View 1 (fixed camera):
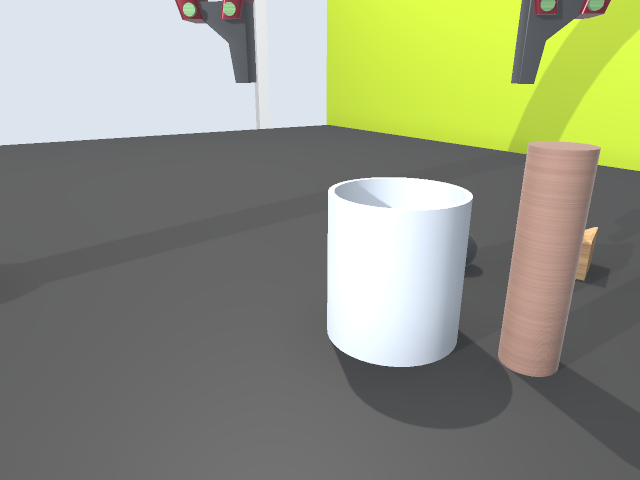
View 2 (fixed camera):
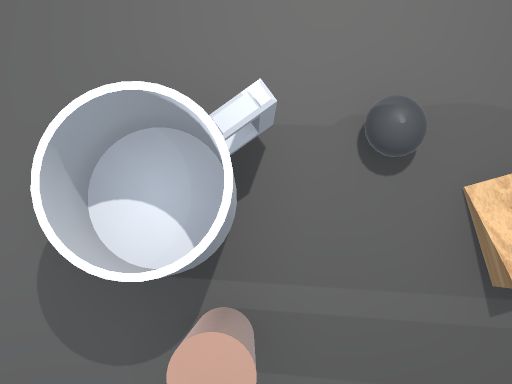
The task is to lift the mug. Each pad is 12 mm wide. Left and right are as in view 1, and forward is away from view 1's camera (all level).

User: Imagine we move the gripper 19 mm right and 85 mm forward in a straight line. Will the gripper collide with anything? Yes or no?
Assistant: No
